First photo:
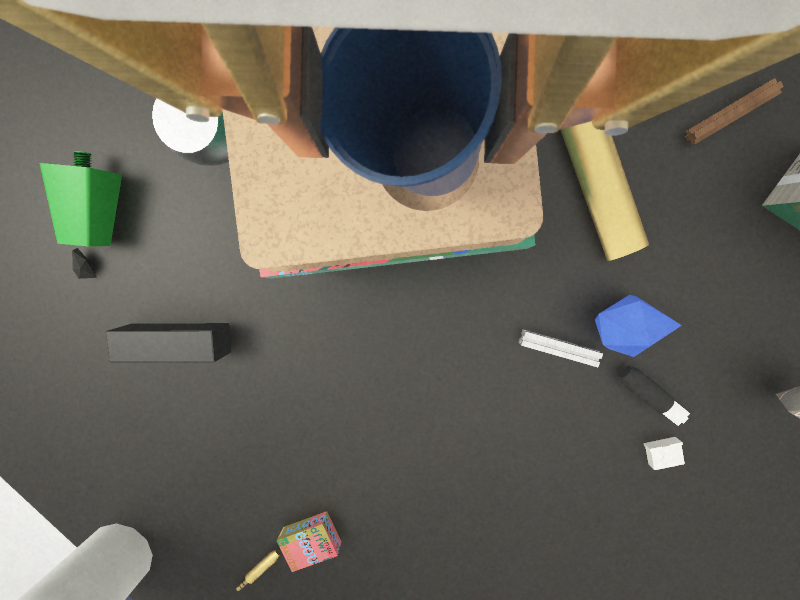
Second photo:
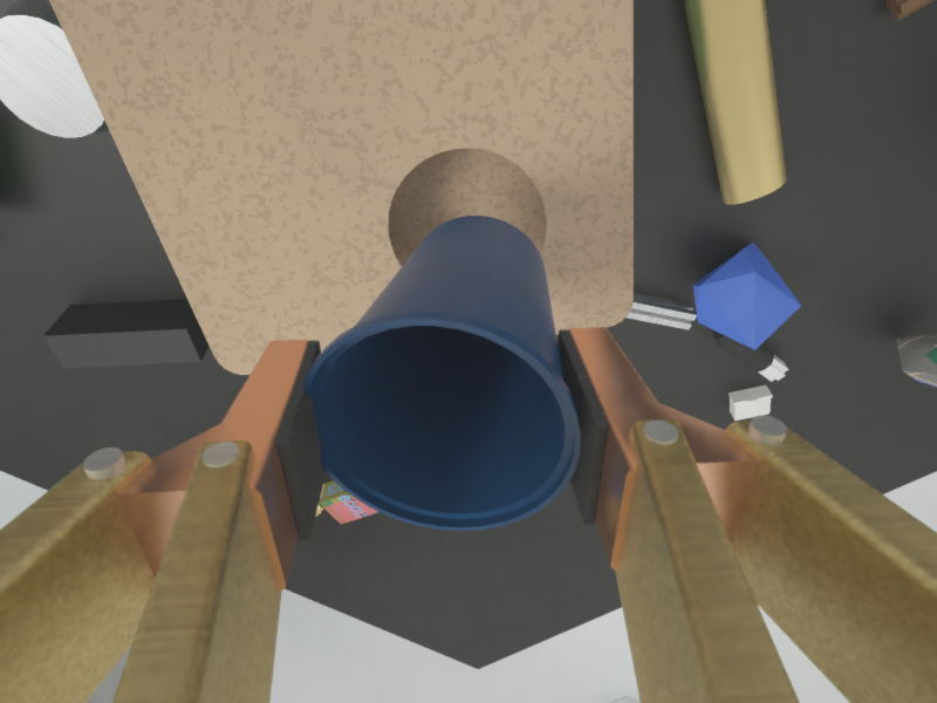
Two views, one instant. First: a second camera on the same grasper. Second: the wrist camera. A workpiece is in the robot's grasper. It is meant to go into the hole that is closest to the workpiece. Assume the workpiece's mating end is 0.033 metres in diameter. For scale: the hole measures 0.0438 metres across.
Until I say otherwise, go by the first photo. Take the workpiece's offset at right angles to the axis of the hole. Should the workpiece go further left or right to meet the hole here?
left

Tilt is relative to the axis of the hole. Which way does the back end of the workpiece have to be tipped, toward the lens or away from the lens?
Away from the lens

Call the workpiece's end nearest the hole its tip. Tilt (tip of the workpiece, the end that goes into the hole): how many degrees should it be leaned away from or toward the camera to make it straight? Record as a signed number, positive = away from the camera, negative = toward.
-2°

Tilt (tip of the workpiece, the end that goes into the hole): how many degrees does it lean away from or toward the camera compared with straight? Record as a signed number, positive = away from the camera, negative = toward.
2°

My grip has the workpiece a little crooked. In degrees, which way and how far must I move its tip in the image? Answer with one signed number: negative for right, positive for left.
8°

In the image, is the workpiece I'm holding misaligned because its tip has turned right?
Yes

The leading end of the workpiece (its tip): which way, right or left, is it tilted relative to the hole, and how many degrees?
Right, 8°

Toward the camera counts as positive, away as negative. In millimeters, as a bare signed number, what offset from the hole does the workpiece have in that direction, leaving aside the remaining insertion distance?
4
